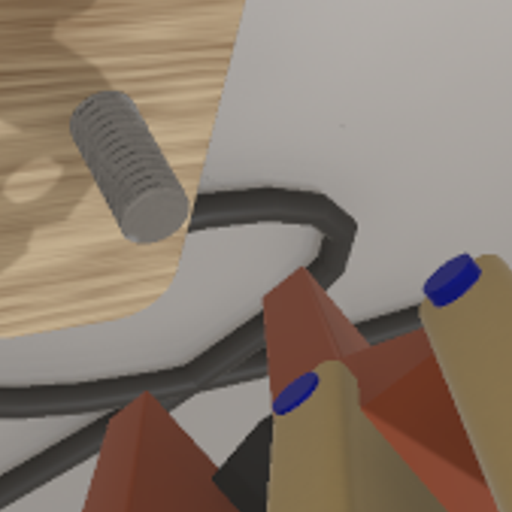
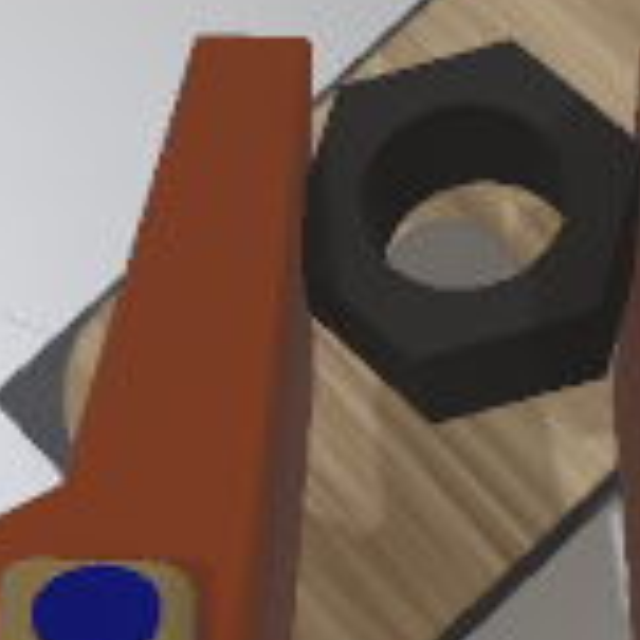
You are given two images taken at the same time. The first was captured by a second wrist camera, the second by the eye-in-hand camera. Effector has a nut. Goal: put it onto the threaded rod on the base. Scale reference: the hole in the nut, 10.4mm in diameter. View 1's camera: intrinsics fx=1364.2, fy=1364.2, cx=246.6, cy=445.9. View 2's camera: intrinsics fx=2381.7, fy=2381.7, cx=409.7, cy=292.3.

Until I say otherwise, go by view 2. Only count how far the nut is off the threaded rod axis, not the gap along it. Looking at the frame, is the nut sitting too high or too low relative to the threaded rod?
Too low
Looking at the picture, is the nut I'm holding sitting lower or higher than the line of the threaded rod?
lower
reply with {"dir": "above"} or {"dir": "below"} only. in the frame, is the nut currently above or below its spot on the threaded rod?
{"dir": "below"}
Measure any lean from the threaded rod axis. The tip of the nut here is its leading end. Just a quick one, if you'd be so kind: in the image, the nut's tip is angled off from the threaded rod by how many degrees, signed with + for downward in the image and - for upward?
+20°
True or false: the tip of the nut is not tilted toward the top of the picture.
True
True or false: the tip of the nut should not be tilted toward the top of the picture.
False
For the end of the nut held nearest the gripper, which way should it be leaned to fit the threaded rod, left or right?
right
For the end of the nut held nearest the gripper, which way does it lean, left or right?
left
